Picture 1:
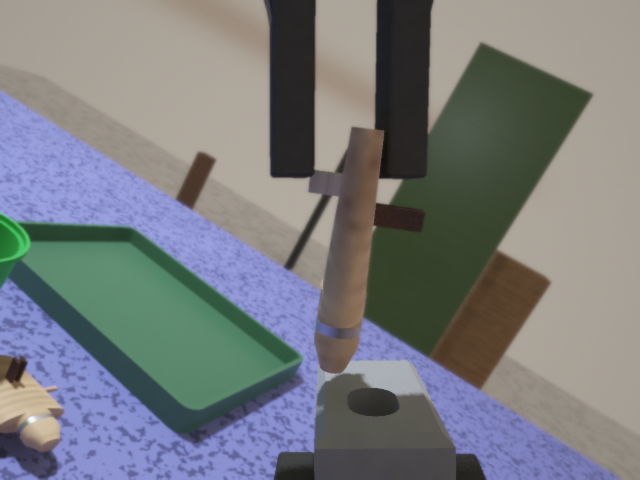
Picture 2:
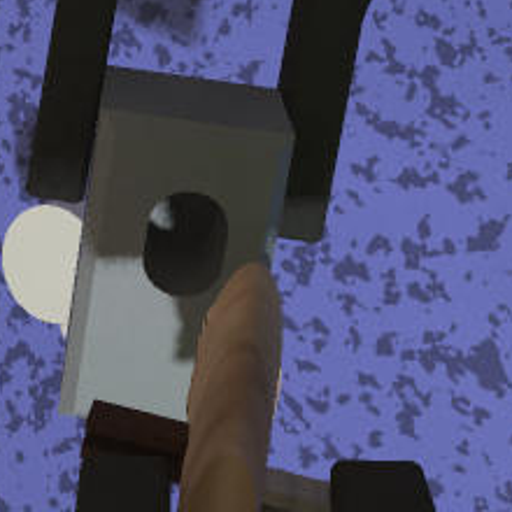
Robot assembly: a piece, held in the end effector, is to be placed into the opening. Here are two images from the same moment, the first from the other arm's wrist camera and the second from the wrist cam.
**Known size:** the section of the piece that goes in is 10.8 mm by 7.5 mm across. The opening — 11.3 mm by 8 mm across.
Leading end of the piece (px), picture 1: [332, 365]
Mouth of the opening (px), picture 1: [372, 401]
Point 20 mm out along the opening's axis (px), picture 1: [371, 275]
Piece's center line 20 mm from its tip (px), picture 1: [349, 252]
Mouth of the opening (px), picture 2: [185, 244]
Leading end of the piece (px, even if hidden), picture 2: [241, 331]
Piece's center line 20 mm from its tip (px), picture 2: [229, 423]
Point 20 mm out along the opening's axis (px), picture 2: [195, 352]
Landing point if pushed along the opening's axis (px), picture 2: [237, 312]
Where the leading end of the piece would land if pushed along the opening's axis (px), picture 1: [332, 386]
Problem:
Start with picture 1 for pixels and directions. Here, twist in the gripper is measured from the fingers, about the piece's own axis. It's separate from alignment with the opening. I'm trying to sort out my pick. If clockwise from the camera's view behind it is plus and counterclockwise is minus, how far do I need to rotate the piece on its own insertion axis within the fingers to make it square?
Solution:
-11°
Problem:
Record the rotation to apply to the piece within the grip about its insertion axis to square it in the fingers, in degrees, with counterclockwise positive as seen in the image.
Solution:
+11°
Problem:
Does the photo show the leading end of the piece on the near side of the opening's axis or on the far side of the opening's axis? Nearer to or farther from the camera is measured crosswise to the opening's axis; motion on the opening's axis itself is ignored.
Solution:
Far side
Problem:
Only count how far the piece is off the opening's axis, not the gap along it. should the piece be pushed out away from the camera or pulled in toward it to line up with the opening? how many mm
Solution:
pulled in toward the camera, 6.2 mm
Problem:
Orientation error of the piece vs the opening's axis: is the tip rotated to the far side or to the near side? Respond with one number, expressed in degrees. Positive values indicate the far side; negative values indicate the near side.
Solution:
7
